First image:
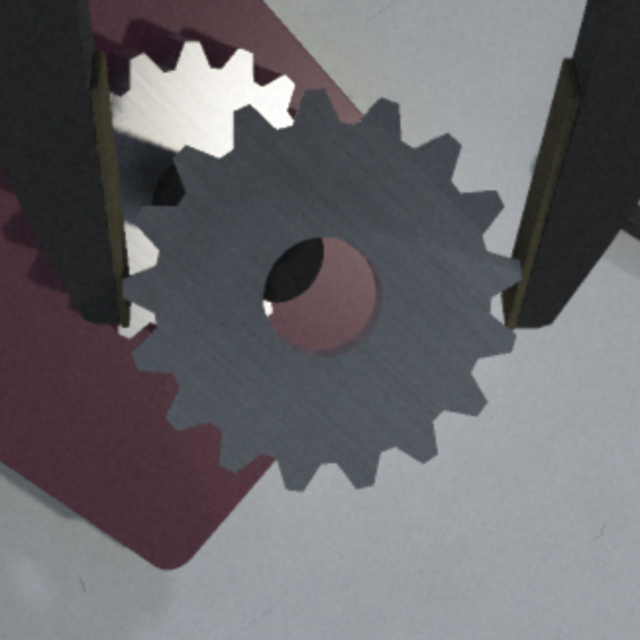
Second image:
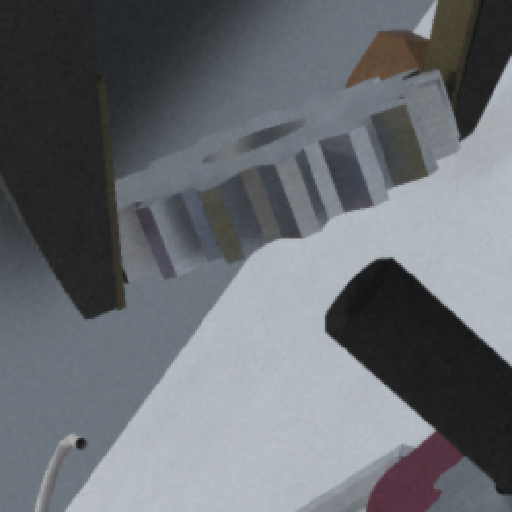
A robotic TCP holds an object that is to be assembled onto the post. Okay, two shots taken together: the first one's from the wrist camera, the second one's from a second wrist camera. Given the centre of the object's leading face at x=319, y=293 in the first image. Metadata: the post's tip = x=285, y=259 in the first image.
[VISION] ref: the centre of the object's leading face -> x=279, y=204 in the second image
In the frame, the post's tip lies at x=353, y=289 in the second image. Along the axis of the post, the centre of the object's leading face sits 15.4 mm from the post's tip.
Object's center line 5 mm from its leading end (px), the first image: x=321, y=295
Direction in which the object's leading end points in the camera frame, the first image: [-0.02, -0.23, 0.97]
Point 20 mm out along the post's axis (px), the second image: x=245, y=192
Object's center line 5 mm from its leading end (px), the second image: x=266, y=169
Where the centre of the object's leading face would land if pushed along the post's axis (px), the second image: x=361, y=278
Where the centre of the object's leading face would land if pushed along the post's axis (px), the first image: x=272, y=262

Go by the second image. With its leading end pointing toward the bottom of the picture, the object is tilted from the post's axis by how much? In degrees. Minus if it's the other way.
27.0

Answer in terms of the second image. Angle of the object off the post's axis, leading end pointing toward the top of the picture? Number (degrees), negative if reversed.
-27.0

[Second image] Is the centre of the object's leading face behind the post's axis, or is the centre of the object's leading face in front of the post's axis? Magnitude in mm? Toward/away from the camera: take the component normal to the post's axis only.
1.0 mm behind

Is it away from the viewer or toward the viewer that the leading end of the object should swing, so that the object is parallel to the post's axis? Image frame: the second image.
Toward

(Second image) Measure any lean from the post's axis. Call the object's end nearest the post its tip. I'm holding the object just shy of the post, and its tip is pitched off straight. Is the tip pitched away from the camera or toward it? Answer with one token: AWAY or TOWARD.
AWAY

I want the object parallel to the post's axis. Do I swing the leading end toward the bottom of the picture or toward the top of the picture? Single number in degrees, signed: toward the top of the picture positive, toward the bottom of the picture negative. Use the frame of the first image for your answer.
14.5

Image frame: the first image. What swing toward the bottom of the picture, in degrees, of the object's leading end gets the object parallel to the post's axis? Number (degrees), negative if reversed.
-14.5
